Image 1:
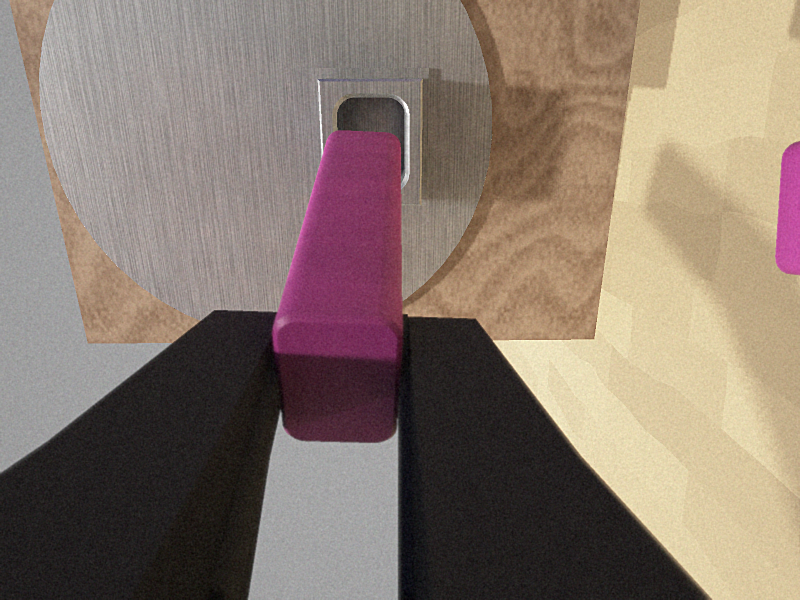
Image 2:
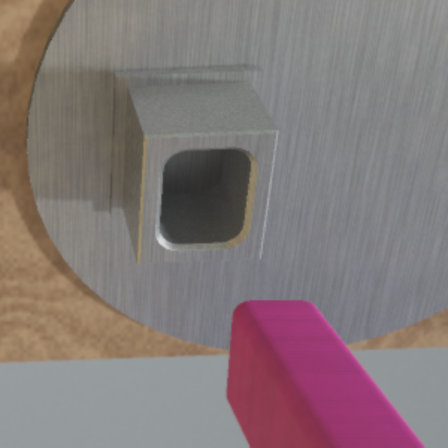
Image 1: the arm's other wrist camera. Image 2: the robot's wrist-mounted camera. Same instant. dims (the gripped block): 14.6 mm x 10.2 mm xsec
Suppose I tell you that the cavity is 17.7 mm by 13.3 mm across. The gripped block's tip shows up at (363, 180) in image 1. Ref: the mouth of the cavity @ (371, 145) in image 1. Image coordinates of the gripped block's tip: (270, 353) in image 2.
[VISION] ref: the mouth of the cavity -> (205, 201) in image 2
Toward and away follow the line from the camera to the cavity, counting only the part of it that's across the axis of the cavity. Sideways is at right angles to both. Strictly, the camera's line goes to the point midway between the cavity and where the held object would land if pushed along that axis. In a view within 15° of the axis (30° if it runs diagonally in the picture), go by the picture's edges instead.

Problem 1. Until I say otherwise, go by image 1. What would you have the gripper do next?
Swing the gripped block's rear end 14° up in the image, pivoting on its tip. Turn it 3° counterclockwise, as seen from its rear end. Then guide it straight in.
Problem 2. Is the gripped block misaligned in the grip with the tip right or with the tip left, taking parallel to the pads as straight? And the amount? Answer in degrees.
0°
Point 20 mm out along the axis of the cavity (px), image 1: (367, 160)
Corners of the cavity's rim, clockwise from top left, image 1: (335, 97), (405, 97), (405, 189), (339, 190)
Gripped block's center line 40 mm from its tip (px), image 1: (340, 372)
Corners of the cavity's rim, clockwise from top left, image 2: (165, 154), (254, 150), (243, 245), (159, 248)
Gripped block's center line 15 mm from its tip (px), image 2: (317, 429)
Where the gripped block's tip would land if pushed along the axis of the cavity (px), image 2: (205, 195)
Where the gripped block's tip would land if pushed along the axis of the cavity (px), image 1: (371, 150)
